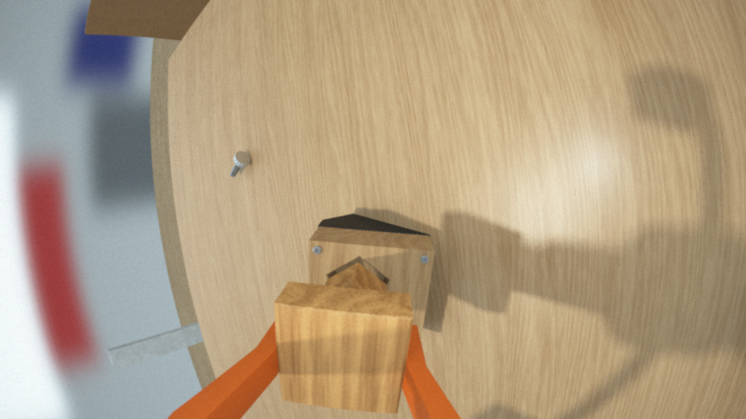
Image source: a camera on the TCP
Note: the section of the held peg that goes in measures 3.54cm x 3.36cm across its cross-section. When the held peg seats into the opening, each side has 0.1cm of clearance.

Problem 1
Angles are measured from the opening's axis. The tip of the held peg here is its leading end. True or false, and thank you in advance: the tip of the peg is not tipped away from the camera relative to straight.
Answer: False
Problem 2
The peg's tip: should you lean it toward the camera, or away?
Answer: toward
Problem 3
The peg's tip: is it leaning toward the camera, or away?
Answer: away
